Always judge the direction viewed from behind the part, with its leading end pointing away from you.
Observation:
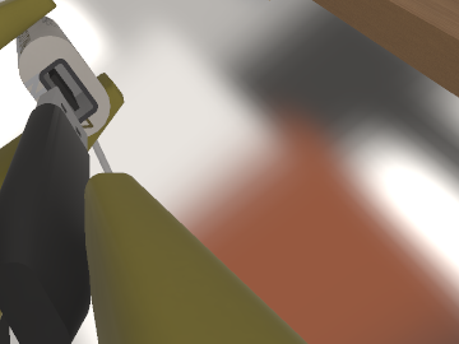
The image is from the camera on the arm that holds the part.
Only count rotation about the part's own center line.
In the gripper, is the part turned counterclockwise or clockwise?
Counterclockwise
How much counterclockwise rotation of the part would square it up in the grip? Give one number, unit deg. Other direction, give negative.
-31
